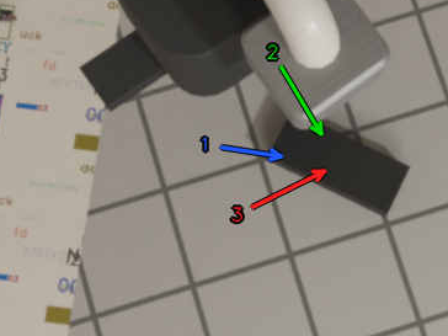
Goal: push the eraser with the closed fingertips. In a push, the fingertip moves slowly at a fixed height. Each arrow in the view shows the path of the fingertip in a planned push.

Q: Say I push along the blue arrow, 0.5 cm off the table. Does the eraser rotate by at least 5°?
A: No
